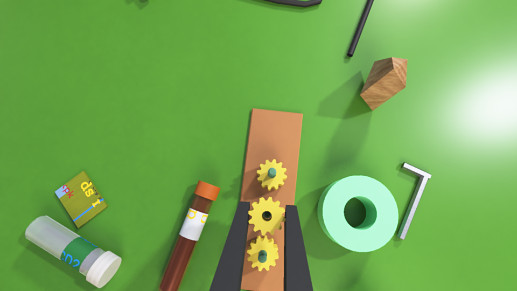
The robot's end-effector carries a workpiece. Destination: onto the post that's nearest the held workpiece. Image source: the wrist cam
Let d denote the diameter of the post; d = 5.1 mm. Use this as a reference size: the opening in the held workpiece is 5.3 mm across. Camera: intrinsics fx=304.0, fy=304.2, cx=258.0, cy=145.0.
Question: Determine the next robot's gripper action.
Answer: It's lined up and straight, so guide it straight on.

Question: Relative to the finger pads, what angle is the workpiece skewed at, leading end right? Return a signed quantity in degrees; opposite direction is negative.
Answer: 1

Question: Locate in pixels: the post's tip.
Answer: [267, 214]

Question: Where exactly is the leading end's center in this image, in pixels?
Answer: [267, 214]

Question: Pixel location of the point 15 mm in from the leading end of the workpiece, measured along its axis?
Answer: [266, 215]

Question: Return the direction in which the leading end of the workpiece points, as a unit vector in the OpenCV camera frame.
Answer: [0.05, 0.16, 0.99]

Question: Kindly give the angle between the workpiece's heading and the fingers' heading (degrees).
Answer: 44°

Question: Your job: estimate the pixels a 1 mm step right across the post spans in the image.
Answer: 1.7

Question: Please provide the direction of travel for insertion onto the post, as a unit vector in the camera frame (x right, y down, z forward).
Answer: [0.03, 0.19, 0.98]

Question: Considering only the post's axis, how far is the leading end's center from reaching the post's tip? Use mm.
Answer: Hard to tell from nearly end-on: about 0 to 17 mm. A look from the side would settle it.

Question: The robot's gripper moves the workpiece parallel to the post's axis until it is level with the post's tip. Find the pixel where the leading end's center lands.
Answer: [267, 213]

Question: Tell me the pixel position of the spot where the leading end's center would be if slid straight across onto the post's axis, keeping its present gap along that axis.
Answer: [267, 214]

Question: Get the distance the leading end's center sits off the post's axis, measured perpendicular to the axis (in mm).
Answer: 0 mm
